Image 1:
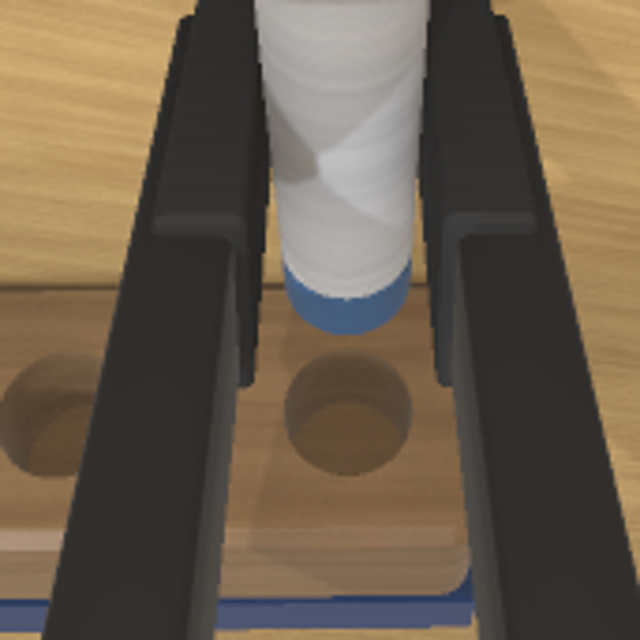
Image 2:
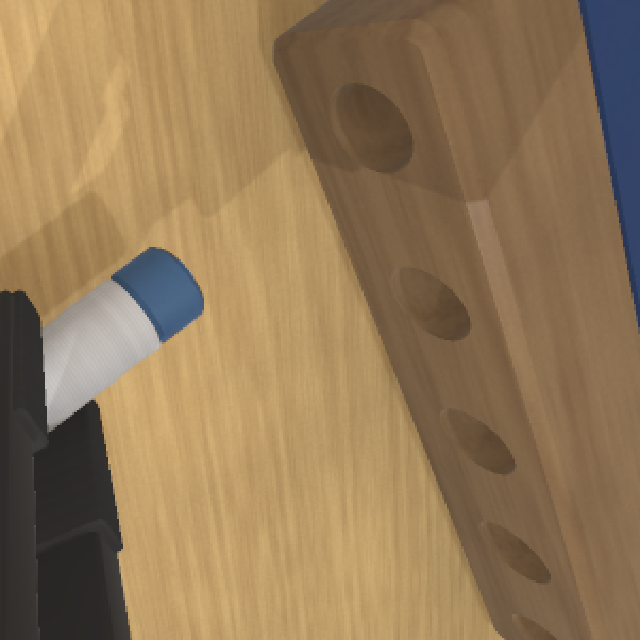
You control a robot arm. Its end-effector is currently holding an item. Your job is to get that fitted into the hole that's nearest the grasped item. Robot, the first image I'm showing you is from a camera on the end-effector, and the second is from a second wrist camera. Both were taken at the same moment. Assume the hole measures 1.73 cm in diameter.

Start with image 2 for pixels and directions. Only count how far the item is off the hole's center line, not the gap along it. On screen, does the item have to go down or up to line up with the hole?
Up
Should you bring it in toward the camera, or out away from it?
Out away from it
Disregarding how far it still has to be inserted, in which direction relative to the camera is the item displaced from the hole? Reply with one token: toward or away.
toward
